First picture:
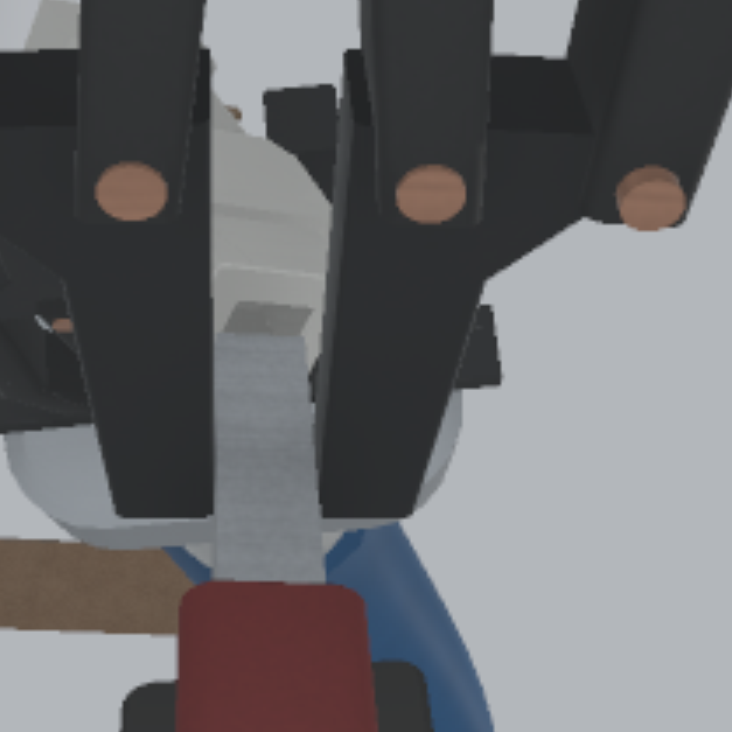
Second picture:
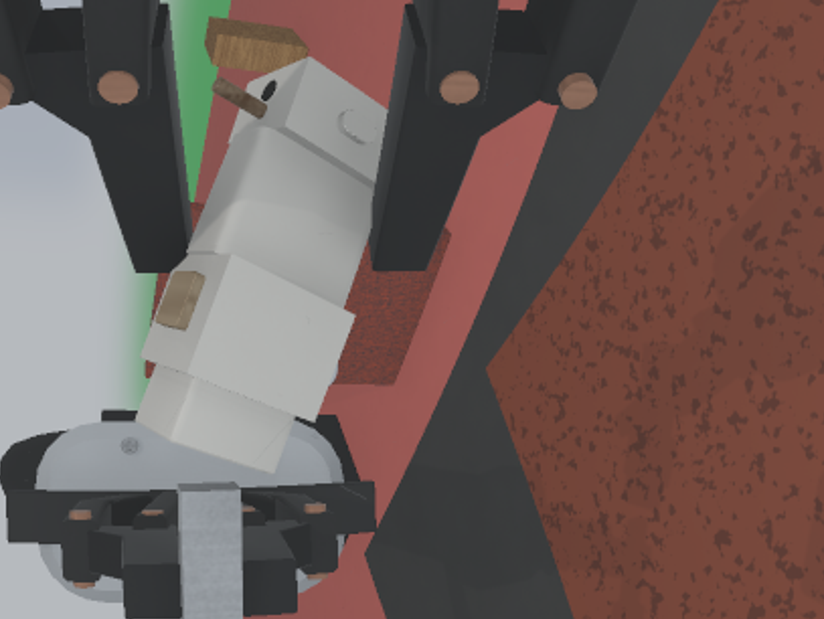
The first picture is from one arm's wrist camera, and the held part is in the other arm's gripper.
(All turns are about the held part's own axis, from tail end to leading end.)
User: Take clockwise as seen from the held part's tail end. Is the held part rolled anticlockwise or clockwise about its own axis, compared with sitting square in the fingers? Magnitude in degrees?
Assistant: 32° anticlockwise
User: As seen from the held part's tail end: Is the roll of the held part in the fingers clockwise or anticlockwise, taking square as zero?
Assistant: anticlockwise
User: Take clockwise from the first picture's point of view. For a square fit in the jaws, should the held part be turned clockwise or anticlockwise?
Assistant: anticlockwise
